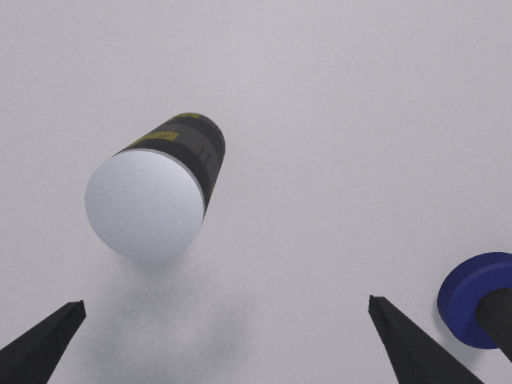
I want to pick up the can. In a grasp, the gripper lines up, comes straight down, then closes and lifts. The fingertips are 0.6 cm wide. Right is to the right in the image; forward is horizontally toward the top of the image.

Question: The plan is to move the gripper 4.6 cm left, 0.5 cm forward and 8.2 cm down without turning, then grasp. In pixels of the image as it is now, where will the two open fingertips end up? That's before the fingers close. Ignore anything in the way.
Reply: (61, 198) and (231, 195)

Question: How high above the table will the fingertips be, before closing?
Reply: 11.2 cm

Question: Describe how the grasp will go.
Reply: It's held firmly, and lifts cleanly.

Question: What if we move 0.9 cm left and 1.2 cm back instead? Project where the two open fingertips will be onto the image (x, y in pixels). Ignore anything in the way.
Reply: (63, 340) and (336, 335)

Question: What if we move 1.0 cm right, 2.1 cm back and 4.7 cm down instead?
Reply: (160, 283) and (355, 279)

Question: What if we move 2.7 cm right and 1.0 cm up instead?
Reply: (167, 330) and (477, 324)

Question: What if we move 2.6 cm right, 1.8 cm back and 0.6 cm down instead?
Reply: (177, 341) and (435, 337)
